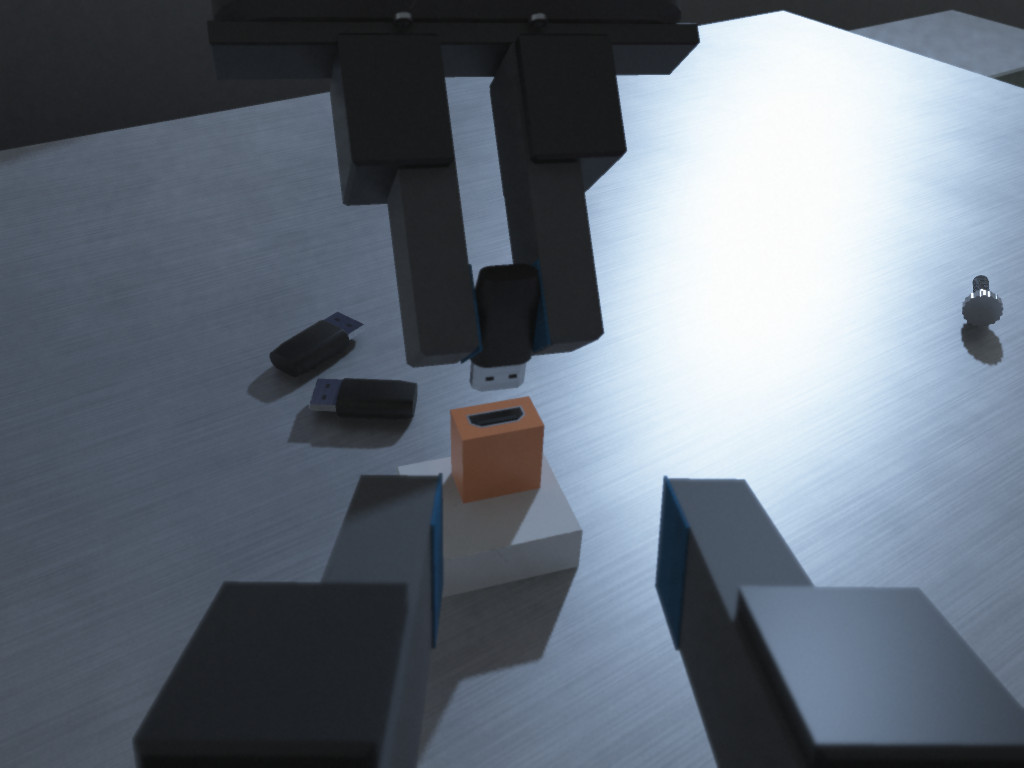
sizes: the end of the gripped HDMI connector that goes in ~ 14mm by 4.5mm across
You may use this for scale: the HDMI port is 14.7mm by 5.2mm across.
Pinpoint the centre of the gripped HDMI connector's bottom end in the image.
(497, 385)

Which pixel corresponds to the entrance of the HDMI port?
(496, 417)

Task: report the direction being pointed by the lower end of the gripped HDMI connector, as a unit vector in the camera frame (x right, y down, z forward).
[-0.09, 0.78, 0.62]

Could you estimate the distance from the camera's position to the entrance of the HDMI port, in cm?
23.5 cm

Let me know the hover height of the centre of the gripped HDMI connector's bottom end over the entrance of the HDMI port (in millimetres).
12.0

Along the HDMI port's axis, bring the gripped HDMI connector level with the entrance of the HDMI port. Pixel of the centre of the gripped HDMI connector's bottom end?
(496, 420)

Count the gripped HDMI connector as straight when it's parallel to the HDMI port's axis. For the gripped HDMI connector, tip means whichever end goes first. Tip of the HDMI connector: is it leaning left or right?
Left.

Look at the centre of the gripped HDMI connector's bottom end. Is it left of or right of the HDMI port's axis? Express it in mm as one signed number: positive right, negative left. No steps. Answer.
0.0
